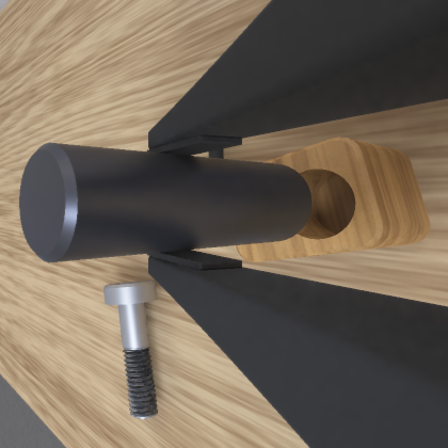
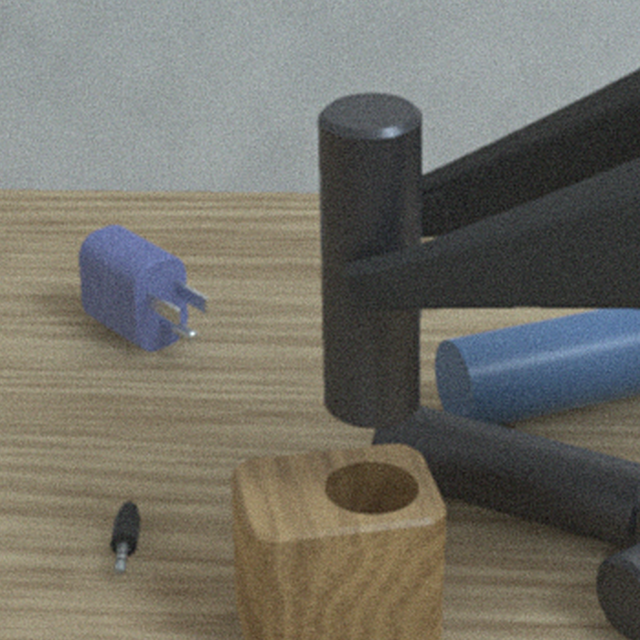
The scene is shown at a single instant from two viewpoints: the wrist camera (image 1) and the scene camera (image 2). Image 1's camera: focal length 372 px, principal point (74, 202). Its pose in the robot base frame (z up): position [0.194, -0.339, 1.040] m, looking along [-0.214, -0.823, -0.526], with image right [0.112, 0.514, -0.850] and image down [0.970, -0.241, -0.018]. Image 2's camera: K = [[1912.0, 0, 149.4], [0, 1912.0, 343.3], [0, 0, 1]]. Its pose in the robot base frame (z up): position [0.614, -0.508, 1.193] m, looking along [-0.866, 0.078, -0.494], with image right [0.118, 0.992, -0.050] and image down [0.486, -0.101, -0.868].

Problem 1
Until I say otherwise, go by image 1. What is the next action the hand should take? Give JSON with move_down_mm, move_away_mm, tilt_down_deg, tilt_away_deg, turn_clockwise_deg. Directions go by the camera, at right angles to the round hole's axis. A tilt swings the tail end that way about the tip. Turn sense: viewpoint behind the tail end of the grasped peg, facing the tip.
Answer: {"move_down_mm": 0.0, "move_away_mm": -0.1, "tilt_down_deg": -1, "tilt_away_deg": -1, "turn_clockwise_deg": 0}
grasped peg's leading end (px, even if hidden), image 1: (273, 202)
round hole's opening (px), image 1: (314, 204)
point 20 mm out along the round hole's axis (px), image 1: (285, 203)
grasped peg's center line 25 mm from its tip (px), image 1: (226, 202)
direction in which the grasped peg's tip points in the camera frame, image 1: [0.86, 0.00, 0.52]
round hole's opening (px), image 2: (371, 487)
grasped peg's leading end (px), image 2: (371, 405)
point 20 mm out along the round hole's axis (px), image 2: (372, 427)
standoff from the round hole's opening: 27 mm
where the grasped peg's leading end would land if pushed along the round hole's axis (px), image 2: (371, 487)
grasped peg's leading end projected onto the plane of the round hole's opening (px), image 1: (314, 203)
